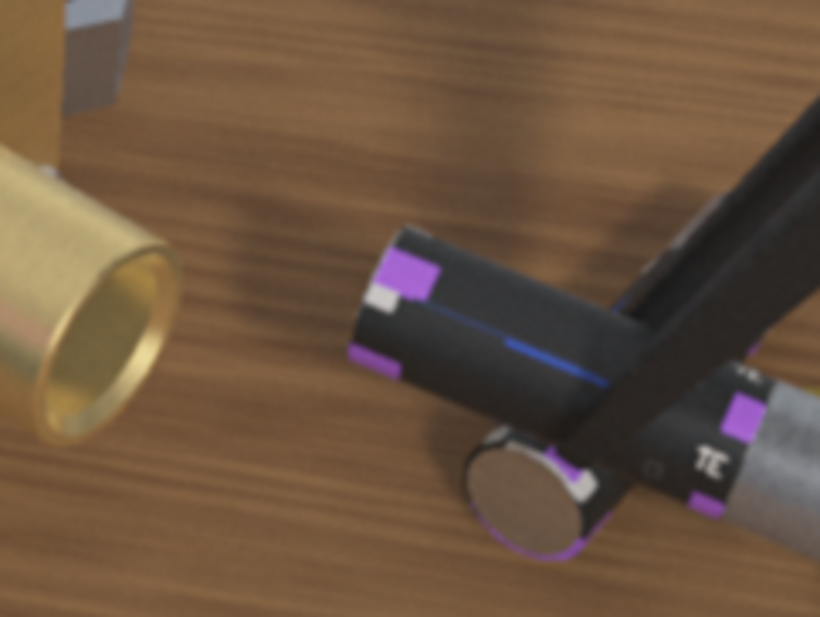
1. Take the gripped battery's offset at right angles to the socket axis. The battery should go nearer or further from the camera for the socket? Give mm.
Nearer, 23.1 mm.

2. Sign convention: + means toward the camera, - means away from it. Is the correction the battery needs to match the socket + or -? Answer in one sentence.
The correction is +.

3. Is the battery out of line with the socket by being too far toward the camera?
No

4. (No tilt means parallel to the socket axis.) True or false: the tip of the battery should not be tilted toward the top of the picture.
False

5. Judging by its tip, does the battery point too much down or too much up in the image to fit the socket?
down

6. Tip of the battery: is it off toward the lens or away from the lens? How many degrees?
Toward the lens, 14°

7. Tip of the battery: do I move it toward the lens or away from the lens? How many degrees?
Away from the lens, 14°

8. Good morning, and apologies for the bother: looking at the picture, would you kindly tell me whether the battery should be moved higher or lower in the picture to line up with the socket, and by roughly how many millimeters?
Lower, by 22.2 mm
